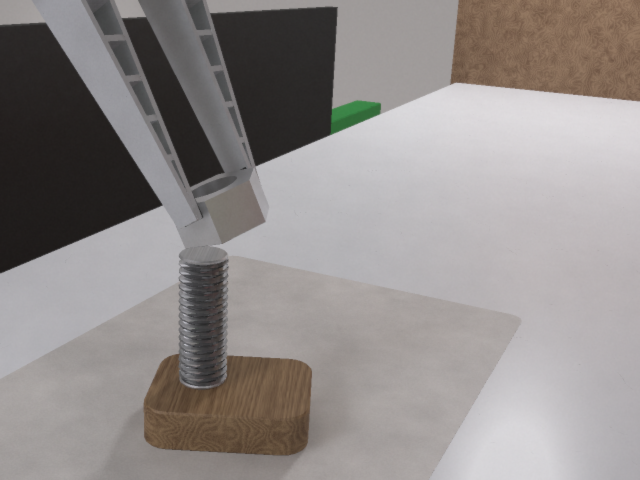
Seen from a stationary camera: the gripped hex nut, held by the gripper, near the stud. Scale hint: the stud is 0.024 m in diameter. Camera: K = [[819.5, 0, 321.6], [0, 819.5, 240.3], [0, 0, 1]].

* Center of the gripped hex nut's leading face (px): (228, 227)
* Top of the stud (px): (203, 253)
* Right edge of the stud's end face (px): (226, 253)
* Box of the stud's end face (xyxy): [180, 245, 226, 261]
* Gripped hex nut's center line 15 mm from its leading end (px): (216, 197)
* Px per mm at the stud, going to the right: 2.1
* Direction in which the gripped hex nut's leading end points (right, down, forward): [0.33, 0.89, 0.31]
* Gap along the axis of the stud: 15.7 mm
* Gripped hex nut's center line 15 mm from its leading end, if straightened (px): (228, 196)
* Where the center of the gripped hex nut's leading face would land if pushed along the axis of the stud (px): (227, 259)
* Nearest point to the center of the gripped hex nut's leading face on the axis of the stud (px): (203, 221)
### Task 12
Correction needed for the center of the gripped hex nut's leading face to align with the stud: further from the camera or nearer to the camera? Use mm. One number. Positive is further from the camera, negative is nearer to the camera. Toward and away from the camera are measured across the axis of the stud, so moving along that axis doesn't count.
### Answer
8.7
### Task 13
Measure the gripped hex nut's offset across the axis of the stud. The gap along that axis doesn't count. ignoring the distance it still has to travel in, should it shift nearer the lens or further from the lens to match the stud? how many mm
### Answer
further from the lens, 8.7 mm
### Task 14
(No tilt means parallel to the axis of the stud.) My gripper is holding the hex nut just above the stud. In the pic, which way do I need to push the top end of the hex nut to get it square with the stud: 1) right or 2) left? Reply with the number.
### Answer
1
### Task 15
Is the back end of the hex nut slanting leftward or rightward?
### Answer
It slants leftward.
